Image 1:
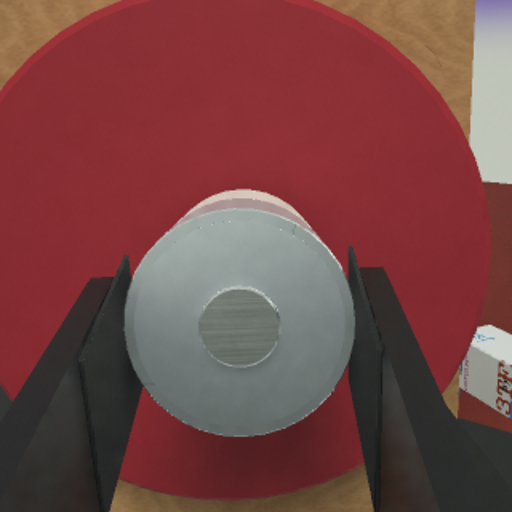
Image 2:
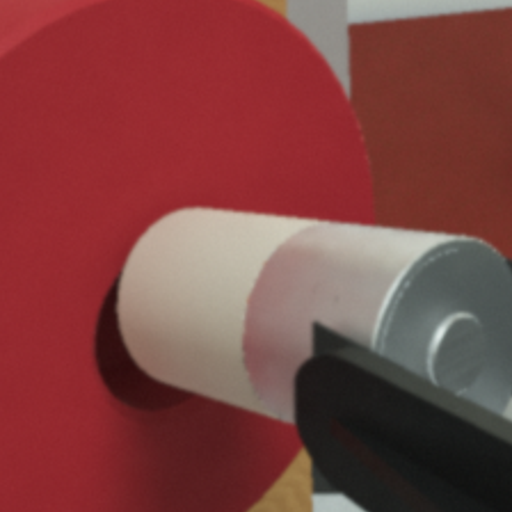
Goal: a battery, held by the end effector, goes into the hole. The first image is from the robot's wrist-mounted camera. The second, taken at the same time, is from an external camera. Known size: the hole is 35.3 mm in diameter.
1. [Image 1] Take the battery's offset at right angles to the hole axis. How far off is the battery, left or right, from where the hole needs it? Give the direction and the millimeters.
0.6 mm left
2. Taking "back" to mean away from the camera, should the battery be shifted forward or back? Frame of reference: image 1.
back
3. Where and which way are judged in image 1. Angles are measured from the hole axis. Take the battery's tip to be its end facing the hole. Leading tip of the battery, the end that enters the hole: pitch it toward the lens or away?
Toward the lens
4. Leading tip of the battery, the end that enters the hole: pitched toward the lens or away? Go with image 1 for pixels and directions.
Away
